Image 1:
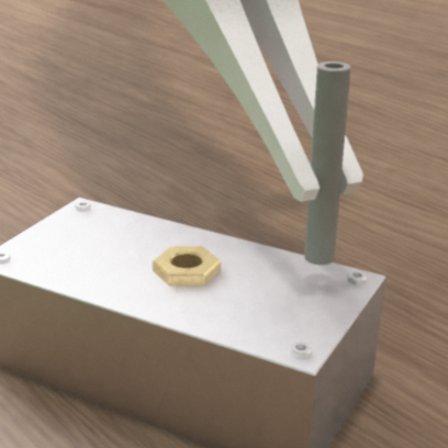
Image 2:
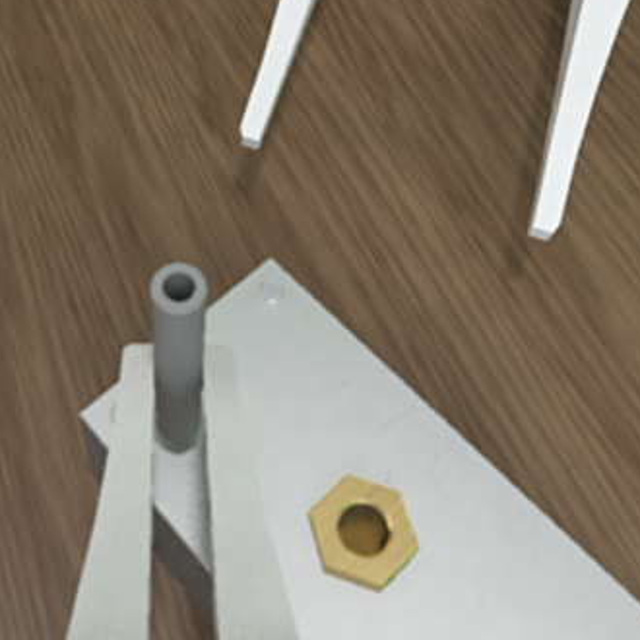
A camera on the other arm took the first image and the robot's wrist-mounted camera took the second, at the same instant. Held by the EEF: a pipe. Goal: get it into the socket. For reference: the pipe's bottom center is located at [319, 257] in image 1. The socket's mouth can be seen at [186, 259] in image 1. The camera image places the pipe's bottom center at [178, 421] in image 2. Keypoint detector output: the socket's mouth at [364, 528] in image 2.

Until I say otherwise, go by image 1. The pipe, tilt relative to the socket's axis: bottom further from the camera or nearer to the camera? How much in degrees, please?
0.5° nearer
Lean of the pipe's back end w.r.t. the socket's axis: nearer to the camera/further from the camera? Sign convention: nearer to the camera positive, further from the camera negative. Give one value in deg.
-0.5
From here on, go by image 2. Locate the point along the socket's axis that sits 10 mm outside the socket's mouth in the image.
[374, 507]
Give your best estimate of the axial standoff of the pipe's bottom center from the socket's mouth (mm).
3.1
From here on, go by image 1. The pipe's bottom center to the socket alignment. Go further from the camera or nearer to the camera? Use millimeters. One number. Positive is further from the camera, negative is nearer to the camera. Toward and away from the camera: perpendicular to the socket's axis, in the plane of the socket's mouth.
2.4
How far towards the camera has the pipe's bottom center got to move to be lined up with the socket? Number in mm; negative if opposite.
-2.4
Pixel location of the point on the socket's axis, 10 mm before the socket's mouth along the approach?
[186, 222]
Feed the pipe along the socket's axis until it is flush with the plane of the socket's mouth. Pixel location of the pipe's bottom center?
[318, 269]
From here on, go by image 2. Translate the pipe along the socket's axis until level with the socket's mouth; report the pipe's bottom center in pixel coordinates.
[178, 428]
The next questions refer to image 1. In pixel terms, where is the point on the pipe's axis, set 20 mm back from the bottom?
[325, 179]
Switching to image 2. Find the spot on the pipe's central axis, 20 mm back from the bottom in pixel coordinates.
[178, 370]
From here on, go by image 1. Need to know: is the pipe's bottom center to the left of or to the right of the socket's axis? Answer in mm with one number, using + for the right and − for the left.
31.7
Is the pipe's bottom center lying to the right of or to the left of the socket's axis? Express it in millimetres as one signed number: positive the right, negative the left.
31.7
